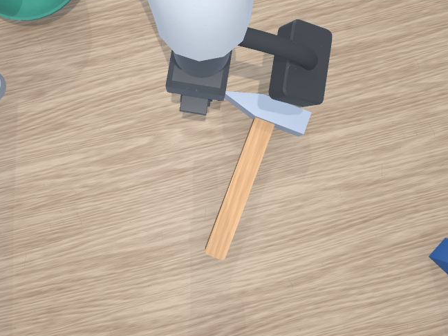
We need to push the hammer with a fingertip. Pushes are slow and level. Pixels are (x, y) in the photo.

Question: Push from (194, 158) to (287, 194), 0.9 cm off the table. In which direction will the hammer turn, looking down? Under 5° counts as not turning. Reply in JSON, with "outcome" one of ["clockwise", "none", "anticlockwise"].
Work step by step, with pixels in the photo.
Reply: In the photo, it goes mostly right.
The center of mass is at (268, 119).
The push's line passes below the center of mass.
Pushing right, below the center of mass, turns it counterclockwise.
Answer: {"outcome": "anticlockwise"}
